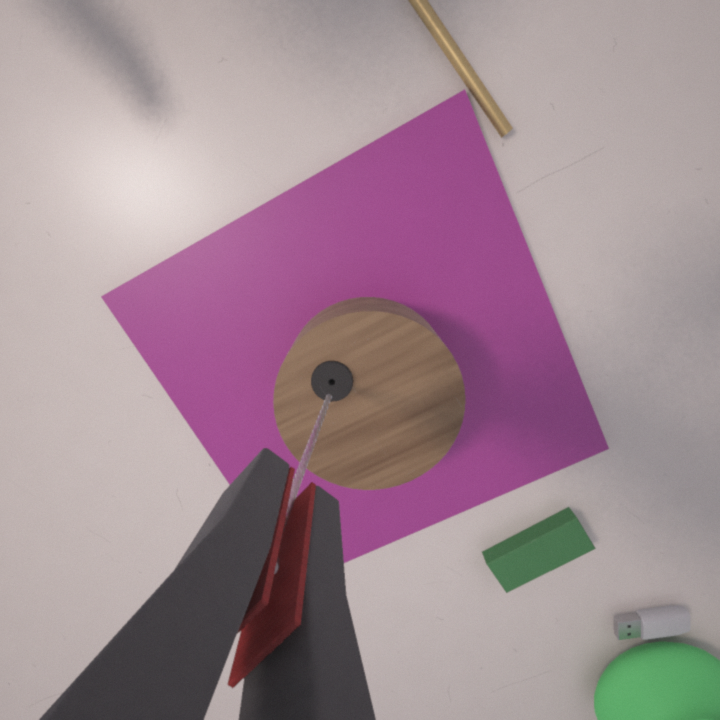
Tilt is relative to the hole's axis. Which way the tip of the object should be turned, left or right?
It should be turned to the left.

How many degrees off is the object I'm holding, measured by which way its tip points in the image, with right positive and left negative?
4°

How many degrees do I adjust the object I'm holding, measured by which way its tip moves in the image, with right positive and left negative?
-4°

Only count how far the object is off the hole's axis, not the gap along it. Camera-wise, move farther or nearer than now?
Nearer

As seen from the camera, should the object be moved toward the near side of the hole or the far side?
near

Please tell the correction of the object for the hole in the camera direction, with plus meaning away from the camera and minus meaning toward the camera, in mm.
-1 mm
